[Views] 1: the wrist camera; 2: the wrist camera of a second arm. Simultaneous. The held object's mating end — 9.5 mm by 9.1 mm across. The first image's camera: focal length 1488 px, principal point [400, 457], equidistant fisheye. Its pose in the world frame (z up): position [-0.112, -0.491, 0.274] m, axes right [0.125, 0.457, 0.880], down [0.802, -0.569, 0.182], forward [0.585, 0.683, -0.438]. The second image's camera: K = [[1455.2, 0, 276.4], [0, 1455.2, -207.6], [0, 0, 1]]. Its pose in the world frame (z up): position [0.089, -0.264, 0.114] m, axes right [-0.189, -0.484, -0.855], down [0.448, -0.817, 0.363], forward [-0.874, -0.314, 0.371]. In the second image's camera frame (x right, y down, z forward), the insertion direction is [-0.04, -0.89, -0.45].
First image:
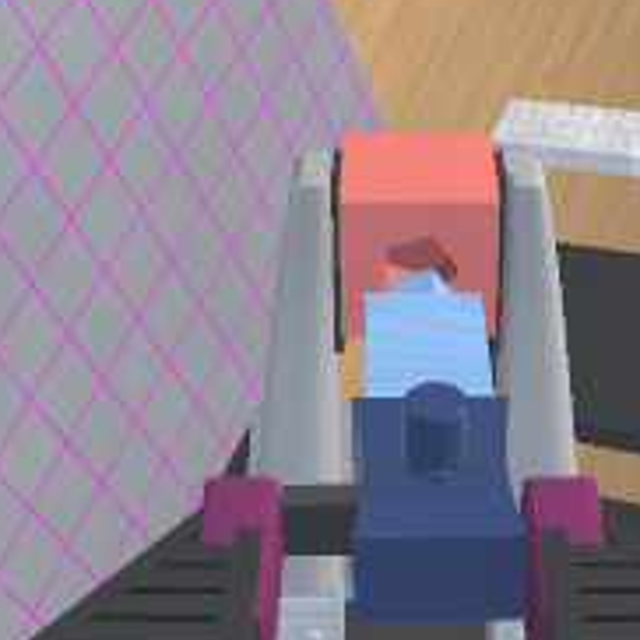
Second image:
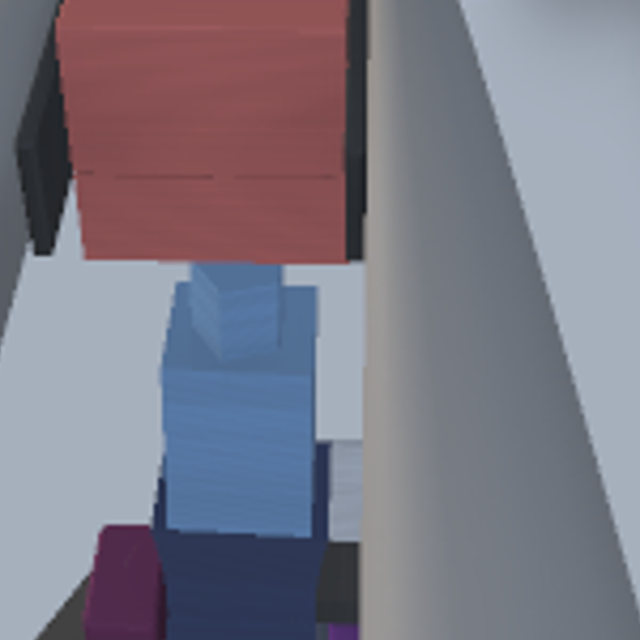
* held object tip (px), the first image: [420, 297]
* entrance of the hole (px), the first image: [419, 271]
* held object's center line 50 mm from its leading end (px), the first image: [438, 557]
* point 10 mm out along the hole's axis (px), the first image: [419, 306]
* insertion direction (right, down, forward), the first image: [0.00, -0.59, 0.81]
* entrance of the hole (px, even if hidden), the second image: [228, 173]
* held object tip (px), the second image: [240, 261]
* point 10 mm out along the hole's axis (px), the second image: [233, 256]
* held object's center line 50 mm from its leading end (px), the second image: [246, 616]
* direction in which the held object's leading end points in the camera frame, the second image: [0.00, -0.92, -0.40]
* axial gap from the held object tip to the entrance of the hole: 15 mm
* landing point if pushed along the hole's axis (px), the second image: [233, 143]
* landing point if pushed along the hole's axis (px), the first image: [418, 245]
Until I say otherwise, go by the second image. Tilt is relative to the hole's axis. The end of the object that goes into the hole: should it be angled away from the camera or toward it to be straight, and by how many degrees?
Toward the camera, 3.2°
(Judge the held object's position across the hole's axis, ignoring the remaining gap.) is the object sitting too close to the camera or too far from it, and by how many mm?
too far from the camera, 4 mm
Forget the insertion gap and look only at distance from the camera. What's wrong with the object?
Too far from the camera.
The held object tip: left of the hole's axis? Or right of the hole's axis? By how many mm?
right, 1 mm
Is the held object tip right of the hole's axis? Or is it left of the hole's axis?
right
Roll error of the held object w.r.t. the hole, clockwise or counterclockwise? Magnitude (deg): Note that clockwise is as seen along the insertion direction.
0.0°
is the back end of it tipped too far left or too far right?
left
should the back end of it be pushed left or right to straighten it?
right
